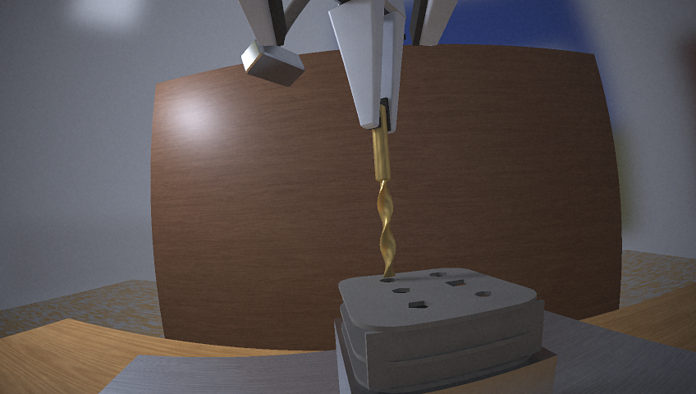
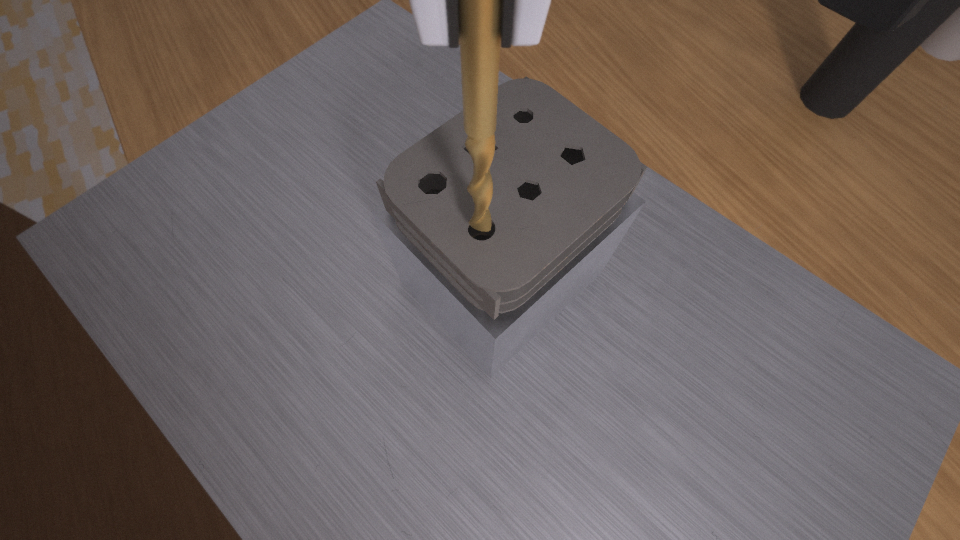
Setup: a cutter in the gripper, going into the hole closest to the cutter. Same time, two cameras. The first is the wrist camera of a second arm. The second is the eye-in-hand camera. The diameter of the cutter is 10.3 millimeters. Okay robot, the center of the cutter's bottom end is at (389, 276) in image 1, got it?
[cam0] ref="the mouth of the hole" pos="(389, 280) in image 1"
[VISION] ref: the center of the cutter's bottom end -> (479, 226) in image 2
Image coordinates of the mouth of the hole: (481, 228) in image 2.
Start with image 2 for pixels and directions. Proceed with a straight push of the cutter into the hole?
Yes. It's lined up and straight, so guide it straight in.
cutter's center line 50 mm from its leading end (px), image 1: (384, 199)
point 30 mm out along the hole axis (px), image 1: (386, 234)
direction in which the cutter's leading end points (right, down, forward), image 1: [0.06, 1.00, -0.06]
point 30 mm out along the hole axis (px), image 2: (482, 189)
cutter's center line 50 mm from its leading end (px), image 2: (479, 153)
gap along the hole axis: 2.3 mm
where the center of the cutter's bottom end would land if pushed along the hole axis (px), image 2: (479, 228)
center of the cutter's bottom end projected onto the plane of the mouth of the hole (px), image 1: (389, 279)
